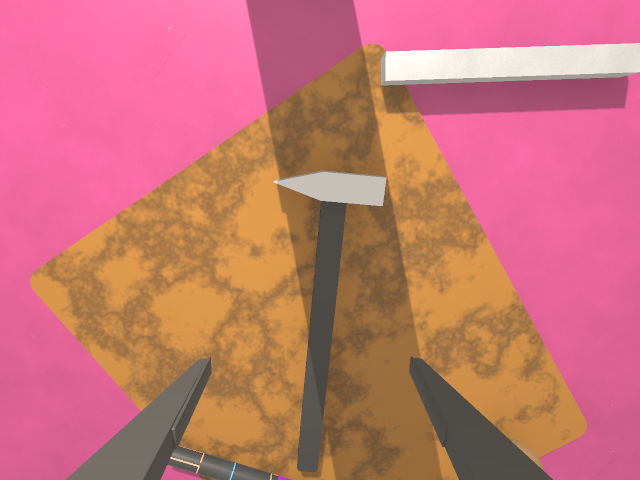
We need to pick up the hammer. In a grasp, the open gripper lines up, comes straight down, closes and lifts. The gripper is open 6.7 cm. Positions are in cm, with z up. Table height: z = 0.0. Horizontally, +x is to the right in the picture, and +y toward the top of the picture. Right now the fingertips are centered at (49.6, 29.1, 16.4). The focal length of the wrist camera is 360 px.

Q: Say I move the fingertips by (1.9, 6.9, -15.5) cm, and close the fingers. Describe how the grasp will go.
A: The fingers miss it, and close on air.

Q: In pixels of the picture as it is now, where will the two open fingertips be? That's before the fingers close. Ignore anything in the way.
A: (290, 153) and (384, 154)

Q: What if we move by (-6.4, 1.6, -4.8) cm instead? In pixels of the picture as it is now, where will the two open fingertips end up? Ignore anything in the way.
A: (95, 275) and (244, 275)

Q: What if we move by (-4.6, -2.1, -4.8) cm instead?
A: (145, 347) and (286, 346)
